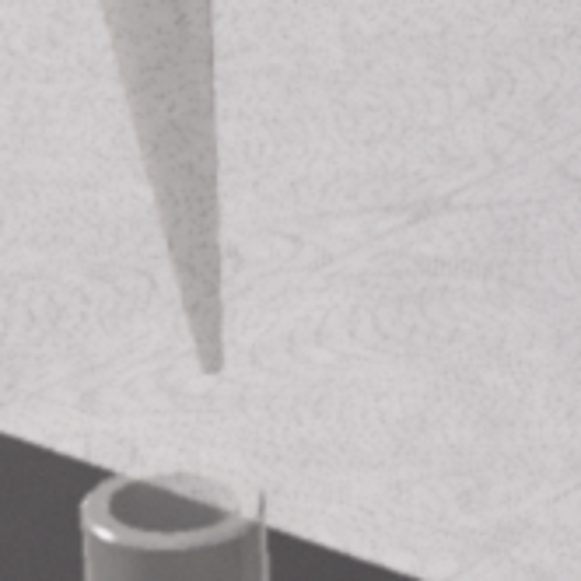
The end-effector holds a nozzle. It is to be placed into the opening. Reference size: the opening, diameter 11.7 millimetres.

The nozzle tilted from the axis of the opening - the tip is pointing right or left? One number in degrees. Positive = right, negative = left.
5

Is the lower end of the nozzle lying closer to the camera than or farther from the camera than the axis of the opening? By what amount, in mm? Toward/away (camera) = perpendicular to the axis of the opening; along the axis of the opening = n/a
14.5 mm farther

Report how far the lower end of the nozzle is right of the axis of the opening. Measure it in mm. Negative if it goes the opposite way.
4.1

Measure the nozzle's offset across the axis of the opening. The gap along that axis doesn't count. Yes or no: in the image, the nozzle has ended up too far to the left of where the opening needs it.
No

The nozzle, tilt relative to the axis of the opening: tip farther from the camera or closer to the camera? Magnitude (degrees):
17 deg farther

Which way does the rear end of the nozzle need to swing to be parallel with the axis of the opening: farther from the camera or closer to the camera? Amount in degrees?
17 deg farther

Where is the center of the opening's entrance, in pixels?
[173, 502]

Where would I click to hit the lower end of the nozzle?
[212, 367]

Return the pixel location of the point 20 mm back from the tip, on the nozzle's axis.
[186, 196]

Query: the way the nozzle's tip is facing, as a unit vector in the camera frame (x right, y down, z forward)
[0.16, 0.72, 0.68]

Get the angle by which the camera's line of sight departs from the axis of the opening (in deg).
63

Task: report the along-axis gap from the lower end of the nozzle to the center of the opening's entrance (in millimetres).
6.5

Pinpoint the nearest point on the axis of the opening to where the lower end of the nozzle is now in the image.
[169, 436]

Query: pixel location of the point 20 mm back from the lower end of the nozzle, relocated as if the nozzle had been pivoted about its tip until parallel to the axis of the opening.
[204, 162]

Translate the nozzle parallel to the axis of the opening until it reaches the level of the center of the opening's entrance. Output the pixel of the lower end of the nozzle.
[214, 430]
